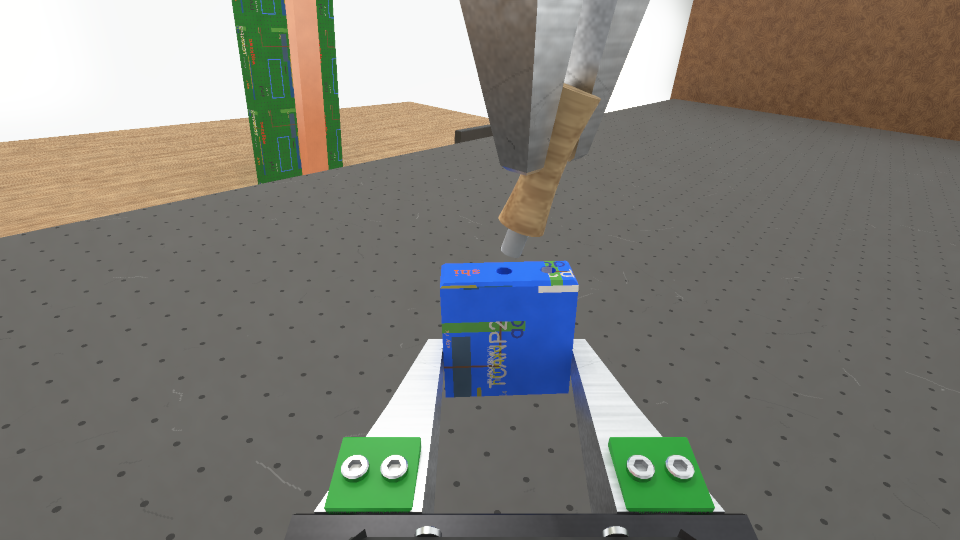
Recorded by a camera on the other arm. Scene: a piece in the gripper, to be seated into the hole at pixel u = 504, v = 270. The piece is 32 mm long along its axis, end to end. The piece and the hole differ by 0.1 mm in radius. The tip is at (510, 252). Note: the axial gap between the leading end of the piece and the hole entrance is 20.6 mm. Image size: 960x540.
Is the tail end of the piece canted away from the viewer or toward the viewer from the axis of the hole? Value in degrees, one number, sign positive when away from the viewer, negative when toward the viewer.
0
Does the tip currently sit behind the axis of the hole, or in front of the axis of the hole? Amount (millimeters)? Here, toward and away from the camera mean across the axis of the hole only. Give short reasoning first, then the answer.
Tip at (510, 252), hole at (504, 270)
Gap along the axis ≈ 20.6 mm
Pushed straight in, it lands at (508, 338)
Its miss has a component of 66.5 px toward the viewer
Scale that way ≈ 2.0 px/mm
Offset = 66.5 / 2.0 = 33.2 mm
So: 33.2 mm in front
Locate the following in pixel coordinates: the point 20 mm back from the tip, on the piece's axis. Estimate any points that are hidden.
(547, 158)
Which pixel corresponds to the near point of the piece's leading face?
(510, 257)
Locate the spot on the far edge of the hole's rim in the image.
(504, 267)
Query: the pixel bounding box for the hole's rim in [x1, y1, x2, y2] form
[496, 267, 512, 274]
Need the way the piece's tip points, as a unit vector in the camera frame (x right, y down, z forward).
[-0.32, 0.83, 0.46]
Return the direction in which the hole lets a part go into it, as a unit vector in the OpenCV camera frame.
[0.01, 0.89, 0.46]
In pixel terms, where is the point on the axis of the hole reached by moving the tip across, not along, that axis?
(505, 199)
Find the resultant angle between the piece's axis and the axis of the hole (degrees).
19
